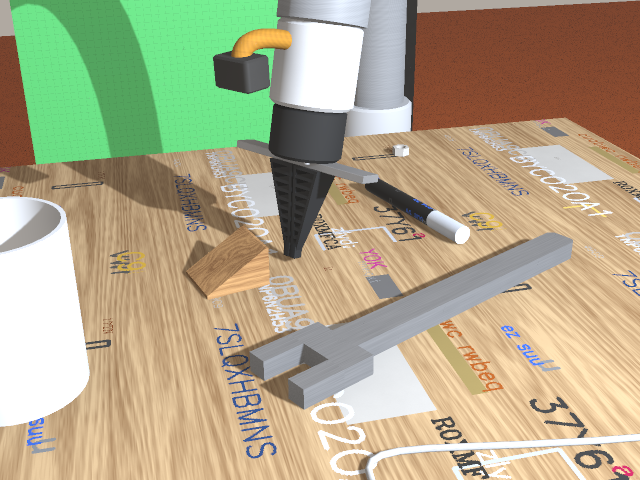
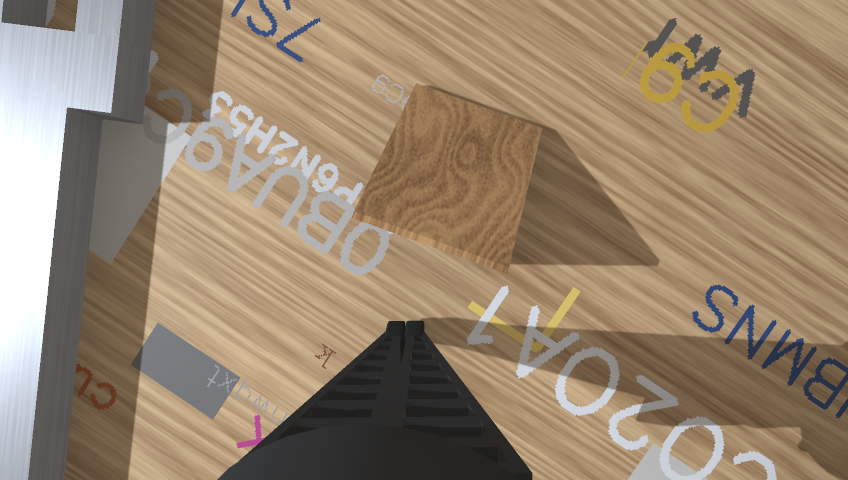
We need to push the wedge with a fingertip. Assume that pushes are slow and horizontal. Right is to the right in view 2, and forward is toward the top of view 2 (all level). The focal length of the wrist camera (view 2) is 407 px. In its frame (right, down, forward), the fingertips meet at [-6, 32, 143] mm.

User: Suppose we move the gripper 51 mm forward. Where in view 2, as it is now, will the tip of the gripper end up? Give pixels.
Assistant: [405, 187]

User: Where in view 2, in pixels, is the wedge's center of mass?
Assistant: [448, 191]

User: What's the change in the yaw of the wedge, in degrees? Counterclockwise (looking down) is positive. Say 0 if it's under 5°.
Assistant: -22

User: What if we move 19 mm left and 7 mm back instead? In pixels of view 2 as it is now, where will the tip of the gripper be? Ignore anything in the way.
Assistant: [353, 351]

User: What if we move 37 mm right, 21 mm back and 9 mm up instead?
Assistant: [518, 403]
